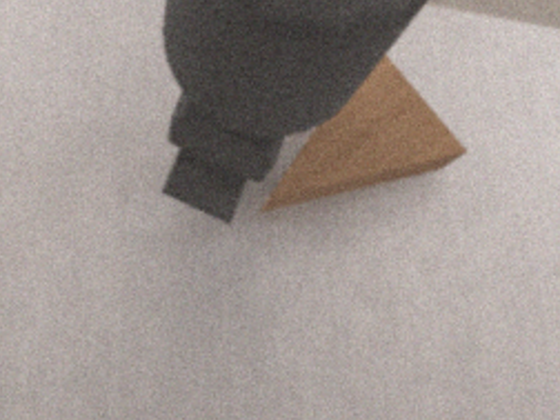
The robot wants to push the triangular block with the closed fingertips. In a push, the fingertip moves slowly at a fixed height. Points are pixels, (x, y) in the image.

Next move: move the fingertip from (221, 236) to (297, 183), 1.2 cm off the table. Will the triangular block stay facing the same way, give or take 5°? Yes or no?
Yes
